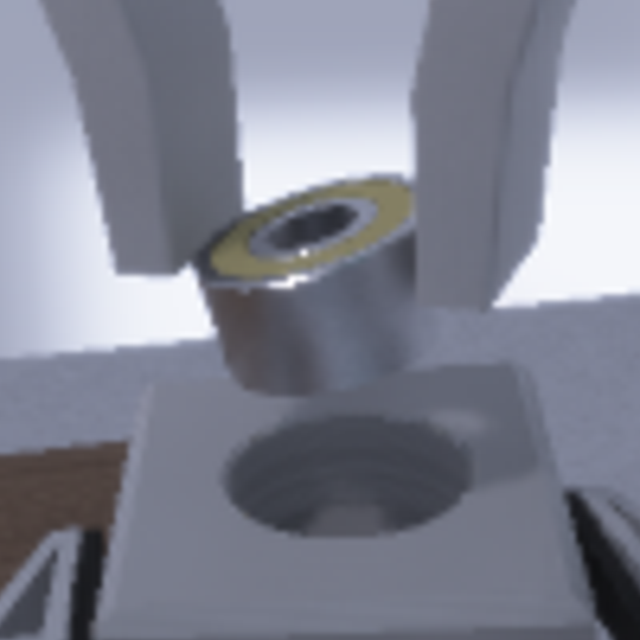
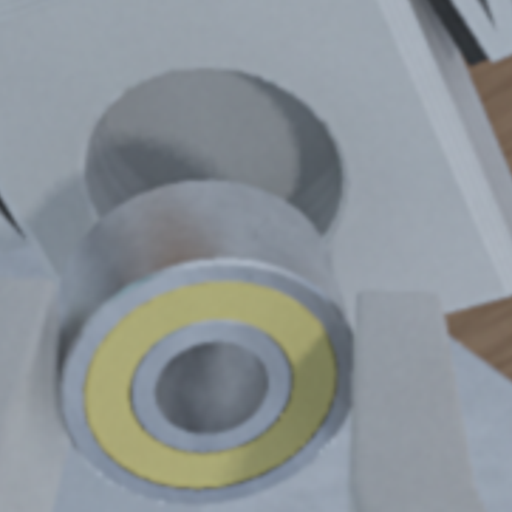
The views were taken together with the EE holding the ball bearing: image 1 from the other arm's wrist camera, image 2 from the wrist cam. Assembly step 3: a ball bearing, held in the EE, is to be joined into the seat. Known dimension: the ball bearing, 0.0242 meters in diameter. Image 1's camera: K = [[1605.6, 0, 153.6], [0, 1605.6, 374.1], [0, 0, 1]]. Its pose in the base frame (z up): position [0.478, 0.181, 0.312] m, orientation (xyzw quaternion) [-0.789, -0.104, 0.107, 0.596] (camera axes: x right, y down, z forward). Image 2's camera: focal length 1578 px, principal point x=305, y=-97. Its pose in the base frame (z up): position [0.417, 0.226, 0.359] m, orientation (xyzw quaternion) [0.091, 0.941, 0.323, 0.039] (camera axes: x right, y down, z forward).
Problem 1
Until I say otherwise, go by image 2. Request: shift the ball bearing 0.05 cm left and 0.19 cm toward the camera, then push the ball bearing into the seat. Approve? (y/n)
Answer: No. Tilt the ball bearing's back end 12° left and 6° away from the camera, pivoting on its leading end. Then make that move, and guide it straight in.
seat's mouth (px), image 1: x=347, y=469
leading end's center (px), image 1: x=345, y=333
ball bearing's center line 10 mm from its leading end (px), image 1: x=316, y=242
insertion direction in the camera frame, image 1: [0.10, 0.89, 0.45]
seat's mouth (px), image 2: x=212, y=181
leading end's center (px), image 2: x=197, y=300
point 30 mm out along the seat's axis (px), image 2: x=171, y=414
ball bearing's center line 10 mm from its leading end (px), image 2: x=209, y=375
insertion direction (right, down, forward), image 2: [0.06, -0.44, 0.89]
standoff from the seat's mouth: 1.44 cm
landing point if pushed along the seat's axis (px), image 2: x=215, y=198
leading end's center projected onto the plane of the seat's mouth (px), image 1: x=352, y=459
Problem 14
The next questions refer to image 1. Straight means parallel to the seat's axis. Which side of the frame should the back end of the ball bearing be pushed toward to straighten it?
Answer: Right
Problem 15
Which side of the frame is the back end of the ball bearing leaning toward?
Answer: Left
